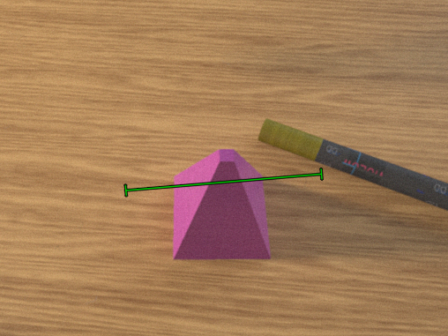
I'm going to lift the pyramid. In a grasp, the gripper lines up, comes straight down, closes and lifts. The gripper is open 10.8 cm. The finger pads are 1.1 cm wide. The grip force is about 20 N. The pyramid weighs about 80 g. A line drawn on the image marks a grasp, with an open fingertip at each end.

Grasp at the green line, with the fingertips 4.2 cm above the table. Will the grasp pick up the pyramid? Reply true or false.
true
